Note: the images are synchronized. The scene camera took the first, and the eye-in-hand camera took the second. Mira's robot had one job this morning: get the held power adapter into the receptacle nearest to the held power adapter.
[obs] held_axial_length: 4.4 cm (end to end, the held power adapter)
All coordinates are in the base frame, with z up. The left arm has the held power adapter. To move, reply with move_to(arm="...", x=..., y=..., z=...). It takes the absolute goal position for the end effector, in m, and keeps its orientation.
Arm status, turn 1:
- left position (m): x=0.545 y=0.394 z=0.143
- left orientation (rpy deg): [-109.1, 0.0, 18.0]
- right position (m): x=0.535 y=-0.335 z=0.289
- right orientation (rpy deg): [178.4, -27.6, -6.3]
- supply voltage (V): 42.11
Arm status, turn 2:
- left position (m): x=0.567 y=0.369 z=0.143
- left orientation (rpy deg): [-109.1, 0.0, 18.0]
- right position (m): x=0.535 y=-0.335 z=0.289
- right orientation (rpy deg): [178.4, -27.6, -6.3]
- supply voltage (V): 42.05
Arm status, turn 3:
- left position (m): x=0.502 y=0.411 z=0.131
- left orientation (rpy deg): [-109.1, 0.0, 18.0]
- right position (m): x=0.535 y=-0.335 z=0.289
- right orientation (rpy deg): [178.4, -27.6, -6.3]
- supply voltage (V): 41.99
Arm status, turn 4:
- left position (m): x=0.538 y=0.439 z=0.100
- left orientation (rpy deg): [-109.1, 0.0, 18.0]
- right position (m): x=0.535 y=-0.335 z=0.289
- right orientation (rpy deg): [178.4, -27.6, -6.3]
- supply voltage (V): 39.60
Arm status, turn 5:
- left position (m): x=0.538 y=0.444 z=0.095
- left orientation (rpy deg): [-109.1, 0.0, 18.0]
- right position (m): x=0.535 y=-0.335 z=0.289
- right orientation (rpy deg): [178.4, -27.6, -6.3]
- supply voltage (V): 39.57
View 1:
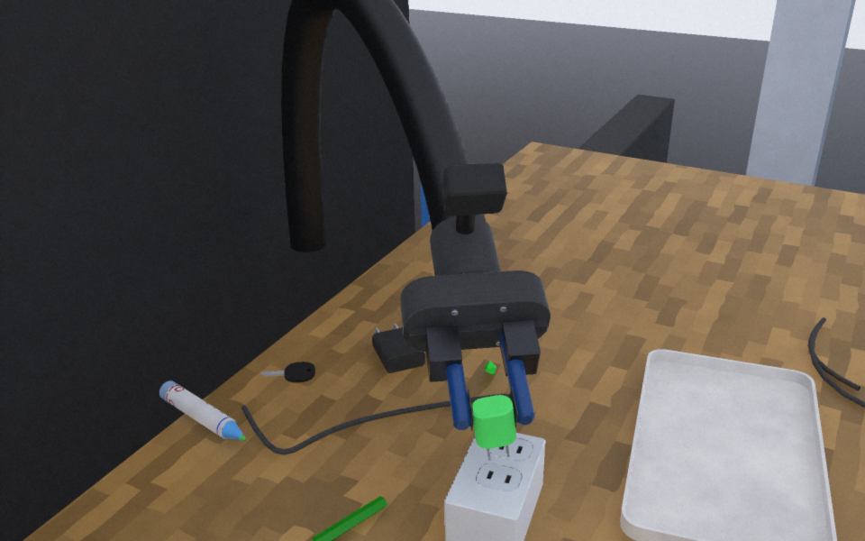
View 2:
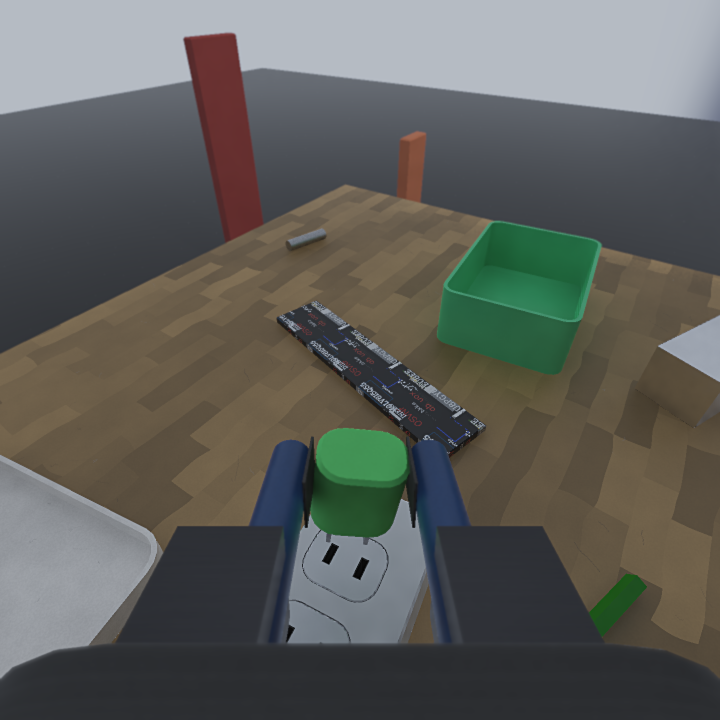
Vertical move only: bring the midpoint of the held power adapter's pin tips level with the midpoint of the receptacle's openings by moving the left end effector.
move_to(arm="left", x=0.538, y=0.444, z=0.076)

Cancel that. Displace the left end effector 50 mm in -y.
move_to(arm="left", x=0.538, y=0.394, z=0.095)
